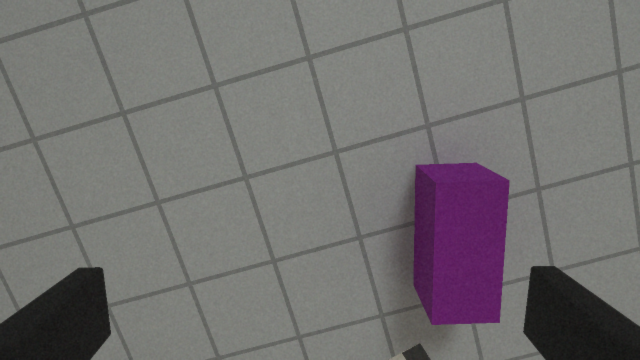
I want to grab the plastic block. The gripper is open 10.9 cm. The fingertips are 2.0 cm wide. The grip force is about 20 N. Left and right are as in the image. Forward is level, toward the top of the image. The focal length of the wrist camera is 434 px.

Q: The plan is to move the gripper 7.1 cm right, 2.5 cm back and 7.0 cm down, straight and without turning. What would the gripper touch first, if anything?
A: Nothing
